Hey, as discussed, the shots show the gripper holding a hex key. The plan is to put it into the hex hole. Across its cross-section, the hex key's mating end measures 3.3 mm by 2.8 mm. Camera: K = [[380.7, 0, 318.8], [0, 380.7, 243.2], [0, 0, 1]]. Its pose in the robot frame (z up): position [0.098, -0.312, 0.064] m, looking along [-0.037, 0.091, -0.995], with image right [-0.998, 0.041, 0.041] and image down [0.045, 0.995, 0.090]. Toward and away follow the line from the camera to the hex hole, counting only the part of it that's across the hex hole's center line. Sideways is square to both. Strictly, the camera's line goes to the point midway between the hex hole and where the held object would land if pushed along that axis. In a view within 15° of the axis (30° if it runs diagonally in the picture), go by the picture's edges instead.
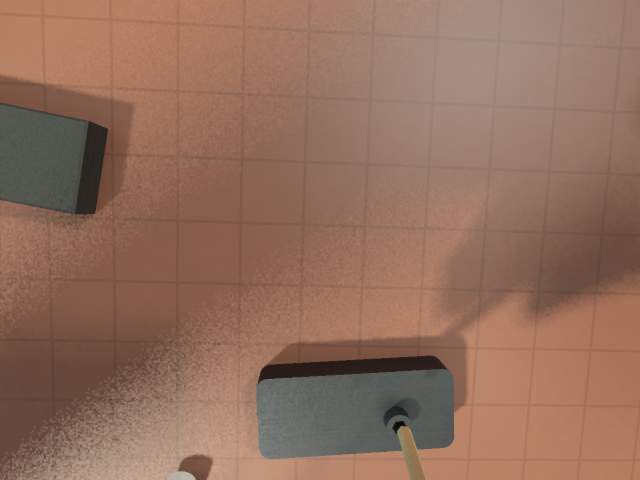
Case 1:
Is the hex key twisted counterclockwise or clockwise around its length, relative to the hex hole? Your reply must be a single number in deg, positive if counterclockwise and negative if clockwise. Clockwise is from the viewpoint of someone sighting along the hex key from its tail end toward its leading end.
-4.5
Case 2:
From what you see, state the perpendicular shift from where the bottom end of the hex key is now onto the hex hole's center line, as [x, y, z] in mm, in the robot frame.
[-1.1, 4.4, 0.0]
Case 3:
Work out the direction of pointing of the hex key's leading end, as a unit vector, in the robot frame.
[-0.05, -0.11, -0.99]
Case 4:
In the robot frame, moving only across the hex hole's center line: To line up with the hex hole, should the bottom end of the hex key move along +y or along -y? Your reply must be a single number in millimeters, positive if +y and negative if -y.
+4.4
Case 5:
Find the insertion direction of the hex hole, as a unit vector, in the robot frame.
[0.00, 0.00, -1.00]
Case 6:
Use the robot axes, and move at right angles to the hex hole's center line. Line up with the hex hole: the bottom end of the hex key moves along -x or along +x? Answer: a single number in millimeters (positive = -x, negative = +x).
+1.1
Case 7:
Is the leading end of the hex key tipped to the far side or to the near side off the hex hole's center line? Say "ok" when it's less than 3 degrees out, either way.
near side
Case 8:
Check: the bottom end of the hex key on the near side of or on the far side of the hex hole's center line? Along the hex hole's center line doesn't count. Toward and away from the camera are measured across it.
near side
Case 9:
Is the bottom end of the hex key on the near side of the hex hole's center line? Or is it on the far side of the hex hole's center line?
near side
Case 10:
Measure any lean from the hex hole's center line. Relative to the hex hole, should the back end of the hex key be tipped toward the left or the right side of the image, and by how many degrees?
Toward the right side, 5.3 degrees
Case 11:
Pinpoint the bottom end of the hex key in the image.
(403,431)
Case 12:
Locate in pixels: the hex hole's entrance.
(399,427)
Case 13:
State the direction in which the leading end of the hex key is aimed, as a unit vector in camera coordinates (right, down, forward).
[0.01, -0.20, 0.98]
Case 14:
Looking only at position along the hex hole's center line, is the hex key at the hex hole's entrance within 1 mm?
no
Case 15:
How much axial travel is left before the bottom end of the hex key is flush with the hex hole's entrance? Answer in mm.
8.7 mm
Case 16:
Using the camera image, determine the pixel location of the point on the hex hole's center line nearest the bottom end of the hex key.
(409,449)
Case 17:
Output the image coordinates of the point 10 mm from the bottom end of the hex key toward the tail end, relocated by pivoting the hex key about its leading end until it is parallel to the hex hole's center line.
(416,459)
